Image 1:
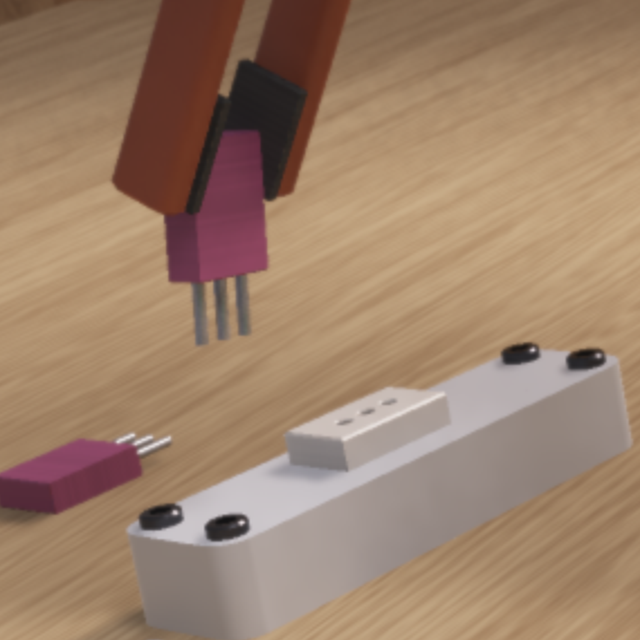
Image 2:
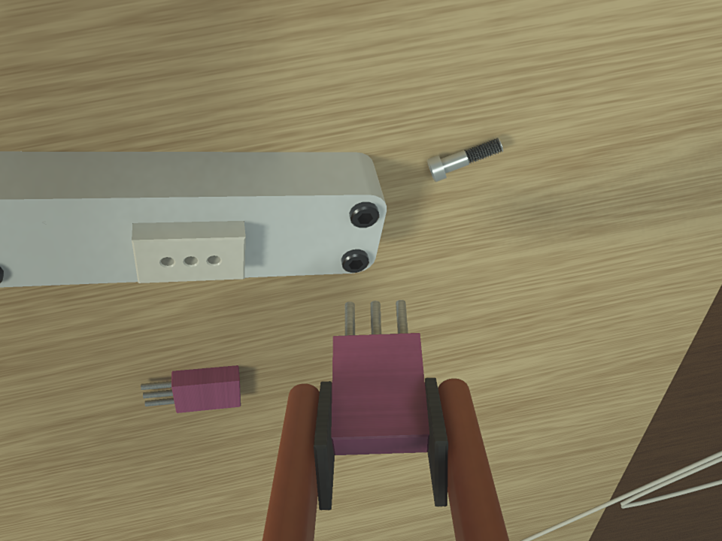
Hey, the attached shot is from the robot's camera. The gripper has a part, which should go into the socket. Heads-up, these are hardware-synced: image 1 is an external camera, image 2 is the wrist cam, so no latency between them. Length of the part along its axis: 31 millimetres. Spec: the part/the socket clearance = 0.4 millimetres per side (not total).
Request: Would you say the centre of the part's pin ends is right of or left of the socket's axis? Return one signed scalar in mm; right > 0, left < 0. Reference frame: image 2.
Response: 37.2

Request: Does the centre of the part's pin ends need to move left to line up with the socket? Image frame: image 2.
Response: Yes

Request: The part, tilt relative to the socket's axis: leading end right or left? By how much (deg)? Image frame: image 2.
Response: 10° right

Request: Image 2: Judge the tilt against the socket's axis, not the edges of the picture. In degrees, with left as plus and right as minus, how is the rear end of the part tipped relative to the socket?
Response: +10°

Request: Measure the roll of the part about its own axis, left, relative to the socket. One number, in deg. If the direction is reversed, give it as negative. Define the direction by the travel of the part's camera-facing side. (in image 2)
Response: 11

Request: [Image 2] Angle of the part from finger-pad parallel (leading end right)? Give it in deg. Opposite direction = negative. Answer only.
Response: 0

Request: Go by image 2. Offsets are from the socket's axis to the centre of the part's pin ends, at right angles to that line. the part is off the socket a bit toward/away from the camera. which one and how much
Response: toward, 7.2 mm

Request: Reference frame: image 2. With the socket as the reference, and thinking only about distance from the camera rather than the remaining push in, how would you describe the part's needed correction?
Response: Further from the camera

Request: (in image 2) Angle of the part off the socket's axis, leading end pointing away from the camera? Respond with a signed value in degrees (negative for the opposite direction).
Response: 1

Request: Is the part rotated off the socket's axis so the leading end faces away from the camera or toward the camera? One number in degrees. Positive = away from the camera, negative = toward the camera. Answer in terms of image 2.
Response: 1
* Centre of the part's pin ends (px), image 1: [223, 339]
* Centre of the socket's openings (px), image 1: [365, 411]
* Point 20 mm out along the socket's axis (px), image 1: [343, 296]
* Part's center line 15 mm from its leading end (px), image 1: [217, 241]
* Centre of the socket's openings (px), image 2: [191, 261]
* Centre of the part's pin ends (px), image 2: [375, 303]
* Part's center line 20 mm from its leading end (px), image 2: [378, 389]
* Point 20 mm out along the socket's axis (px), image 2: [192, 332]
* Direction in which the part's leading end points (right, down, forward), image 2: [-0.01, -0.74, 0.67]
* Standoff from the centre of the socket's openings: 24.7 mm
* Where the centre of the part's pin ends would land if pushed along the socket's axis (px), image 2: [353, 218]
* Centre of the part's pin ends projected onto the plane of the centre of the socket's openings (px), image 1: [254, 492]

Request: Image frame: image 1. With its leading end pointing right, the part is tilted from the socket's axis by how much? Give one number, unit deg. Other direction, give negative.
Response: -7

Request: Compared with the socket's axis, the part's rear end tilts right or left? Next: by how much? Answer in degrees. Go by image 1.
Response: 7° right
